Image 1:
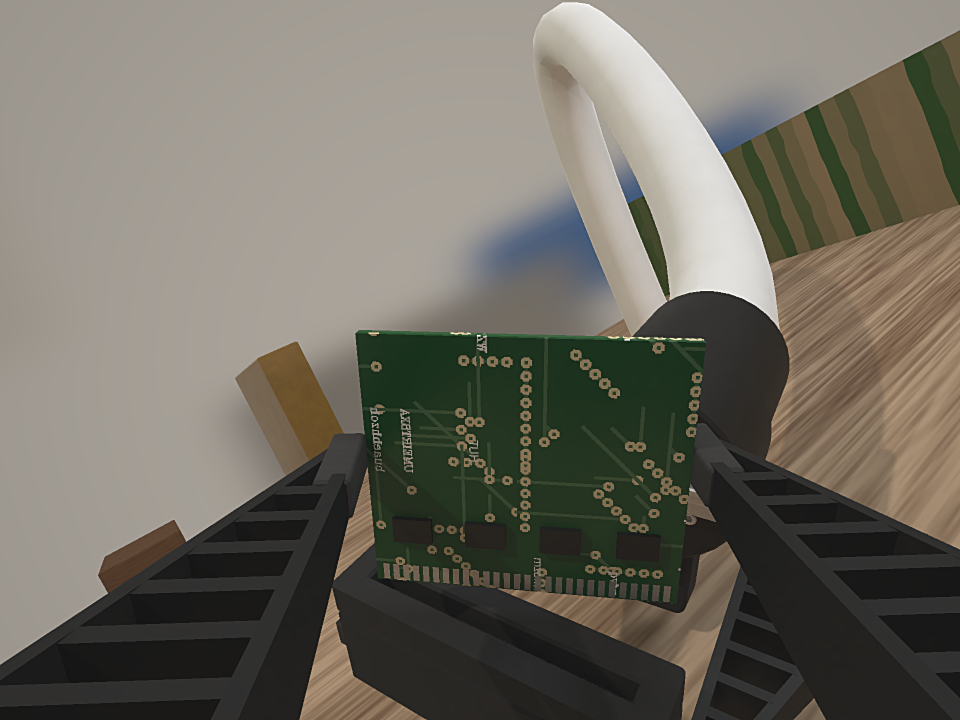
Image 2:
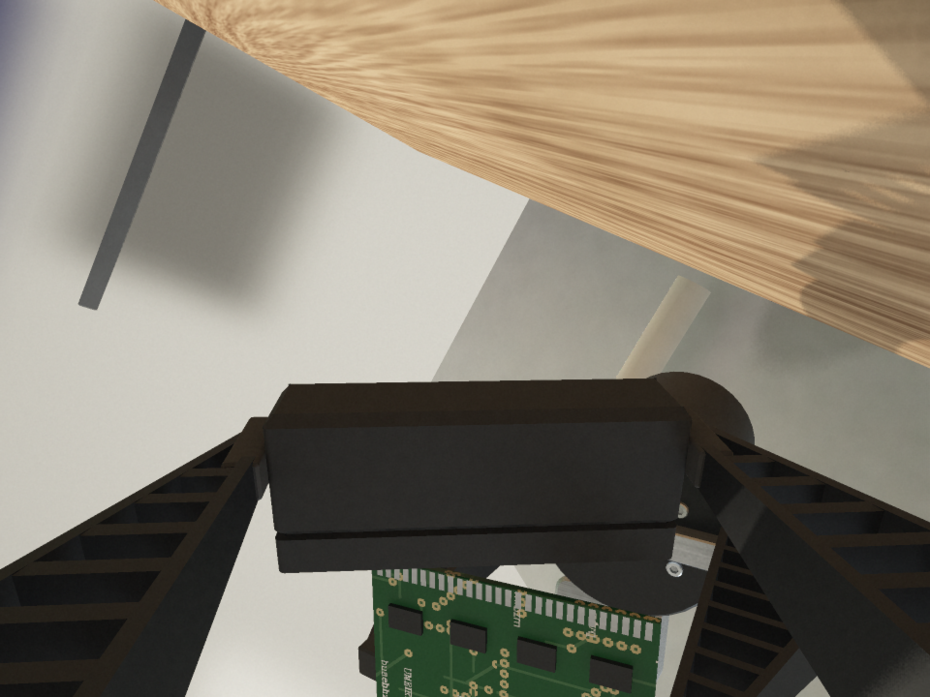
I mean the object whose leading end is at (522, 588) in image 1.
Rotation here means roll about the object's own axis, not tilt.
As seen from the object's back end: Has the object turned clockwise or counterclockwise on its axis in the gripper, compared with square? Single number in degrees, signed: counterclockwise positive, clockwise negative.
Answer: -10
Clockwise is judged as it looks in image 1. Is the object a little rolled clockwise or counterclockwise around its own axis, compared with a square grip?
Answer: clockwise
